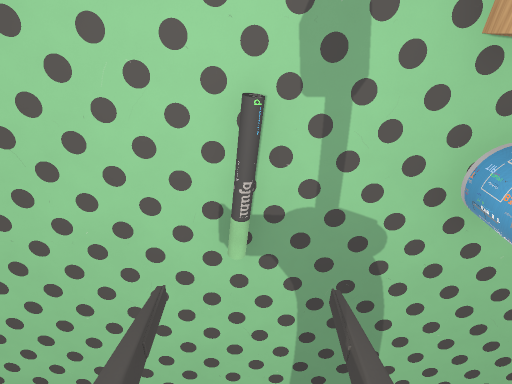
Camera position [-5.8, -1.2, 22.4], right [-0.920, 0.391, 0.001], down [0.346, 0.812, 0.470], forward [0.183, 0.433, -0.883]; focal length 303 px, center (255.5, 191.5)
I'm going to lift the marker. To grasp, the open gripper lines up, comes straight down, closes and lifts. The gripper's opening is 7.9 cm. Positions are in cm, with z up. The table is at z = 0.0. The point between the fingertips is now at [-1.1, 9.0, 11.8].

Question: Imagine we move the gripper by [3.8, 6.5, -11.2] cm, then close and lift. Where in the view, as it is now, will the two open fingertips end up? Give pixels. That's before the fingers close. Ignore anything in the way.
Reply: [198, 258] and [284, 260]

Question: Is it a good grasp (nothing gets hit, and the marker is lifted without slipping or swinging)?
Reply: No
